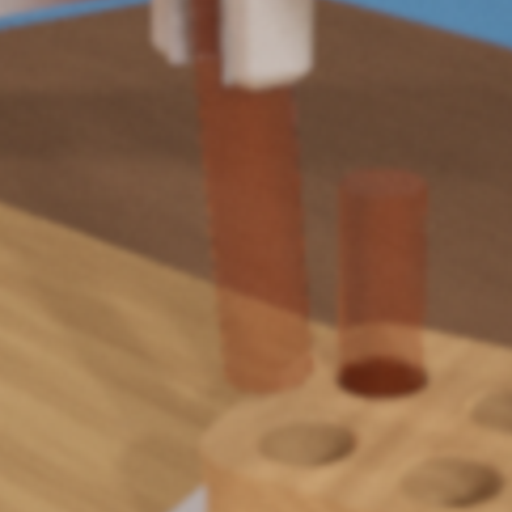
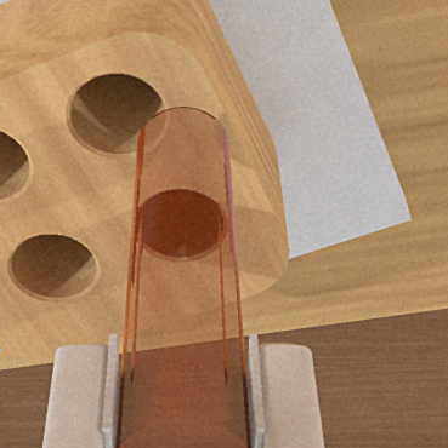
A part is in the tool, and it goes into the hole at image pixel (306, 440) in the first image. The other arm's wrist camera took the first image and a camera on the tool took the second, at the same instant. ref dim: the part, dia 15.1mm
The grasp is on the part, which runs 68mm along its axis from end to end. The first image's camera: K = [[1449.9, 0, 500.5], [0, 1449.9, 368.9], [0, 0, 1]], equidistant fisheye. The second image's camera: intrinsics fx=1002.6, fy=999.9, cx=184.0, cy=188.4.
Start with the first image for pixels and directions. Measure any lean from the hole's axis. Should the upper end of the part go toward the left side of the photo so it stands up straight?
No
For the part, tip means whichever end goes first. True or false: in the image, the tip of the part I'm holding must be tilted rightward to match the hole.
False
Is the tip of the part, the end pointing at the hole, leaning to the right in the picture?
Yes
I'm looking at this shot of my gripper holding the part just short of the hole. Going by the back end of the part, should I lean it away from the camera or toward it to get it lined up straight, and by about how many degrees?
Away from the camera, 2°
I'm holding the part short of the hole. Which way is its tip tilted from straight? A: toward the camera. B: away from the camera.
B
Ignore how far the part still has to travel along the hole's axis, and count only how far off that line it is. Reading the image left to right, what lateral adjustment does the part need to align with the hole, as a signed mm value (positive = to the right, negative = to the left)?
+6.0 mm
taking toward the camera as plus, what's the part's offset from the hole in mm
-9.4 mm
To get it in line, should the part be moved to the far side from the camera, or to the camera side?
To the camera side, 9.4 mm.
